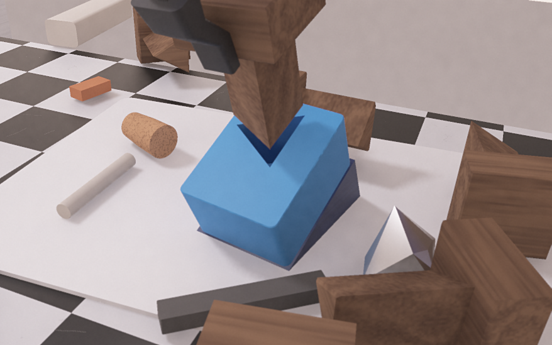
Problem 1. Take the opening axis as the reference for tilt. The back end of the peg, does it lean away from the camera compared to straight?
Yes
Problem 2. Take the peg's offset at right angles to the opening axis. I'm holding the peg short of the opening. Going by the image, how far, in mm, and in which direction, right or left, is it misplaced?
1.0 mm, right
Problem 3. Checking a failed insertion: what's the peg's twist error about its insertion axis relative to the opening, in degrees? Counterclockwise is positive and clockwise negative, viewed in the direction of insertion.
4°
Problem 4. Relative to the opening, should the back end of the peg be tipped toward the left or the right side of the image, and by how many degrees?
Toward the left side, 5 degrees
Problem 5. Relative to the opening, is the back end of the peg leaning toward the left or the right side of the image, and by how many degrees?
Toward the right side, 5 degrees
